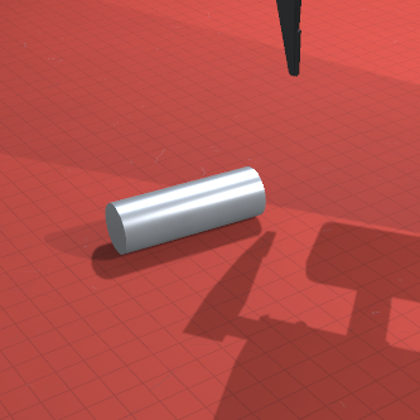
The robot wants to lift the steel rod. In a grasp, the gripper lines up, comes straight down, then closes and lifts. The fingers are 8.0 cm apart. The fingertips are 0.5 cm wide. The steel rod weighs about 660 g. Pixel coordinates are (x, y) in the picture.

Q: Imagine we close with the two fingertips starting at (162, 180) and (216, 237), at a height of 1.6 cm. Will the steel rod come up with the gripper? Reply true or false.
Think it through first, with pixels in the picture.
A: Way in: clear.
The fingers overlap it by 1.7 cm from their tips.
Width at the pads: 3.2 cm
Once gripped, the pads press on it about 5° from head-on.
Weight: about 660 g
Center of mass: (186, 209), 0.2 cm horizontally from the middle of where it's gripped
The pads can hold that.
Answer: true
